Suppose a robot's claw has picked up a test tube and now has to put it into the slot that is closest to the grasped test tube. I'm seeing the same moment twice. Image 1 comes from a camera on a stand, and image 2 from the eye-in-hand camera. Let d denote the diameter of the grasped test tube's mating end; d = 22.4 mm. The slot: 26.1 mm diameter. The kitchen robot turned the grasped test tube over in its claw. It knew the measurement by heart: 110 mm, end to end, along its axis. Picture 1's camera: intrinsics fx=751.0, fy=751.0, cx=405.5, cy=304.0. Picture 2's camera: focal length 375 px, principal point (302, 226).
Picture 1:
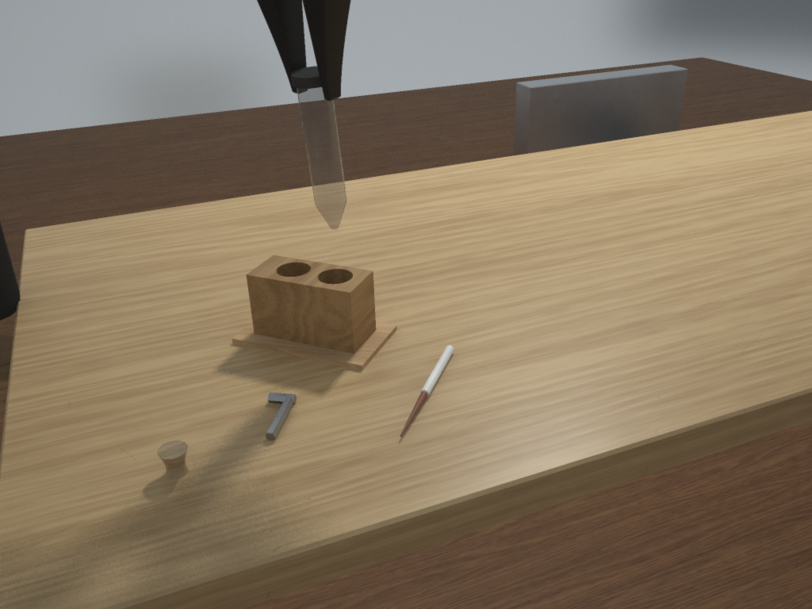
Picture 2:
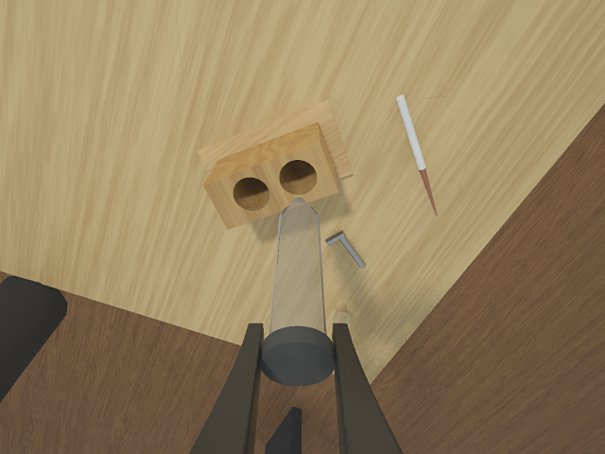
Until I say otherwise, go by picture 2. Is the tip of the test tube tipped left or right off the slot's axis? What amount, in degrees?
1° left
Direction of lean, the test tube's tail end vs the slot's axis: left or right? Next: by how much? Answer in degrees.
1° right
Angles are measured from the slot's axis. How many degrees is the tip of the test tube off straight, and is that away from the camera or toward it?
5°, toward the camera
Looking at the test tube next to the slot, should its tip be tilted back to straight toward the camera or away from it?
Its tip should be tilted back away from the camera.
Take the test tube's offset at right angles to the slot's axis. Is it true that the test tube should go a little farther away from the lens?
Yes
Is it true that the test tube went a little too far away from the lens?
No
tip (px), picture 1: (334, 227)
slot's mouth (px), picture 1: (335, 276)
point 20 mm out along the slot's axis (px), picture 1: (333, 251)
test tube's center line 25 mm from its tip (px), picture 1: (330, 195)
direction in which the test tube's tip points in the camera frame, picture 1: [0.08, 0.84, 0.53]
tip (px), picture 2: (299, 201)
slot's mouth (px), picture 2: (298, 177)
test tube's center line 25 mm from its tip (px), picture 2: (299, 225)
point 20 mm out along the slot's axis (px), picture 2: (297, 190)
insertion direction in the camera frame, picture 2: [0.01, -0.51, 0.86]
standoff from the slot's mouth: 38 mm
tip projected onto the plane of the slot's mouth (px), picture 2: (300, 176)
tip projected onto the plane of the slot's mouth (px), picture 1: (338, 276)
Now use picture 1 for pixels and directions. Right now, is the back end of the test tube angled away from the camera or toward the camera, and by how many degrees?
Toward the camera, 4 degrees
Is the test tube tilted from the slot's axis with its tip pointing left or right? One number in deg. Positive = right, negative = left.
4
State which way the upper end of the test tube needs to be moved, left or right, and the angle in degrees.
Right, 4 degrees
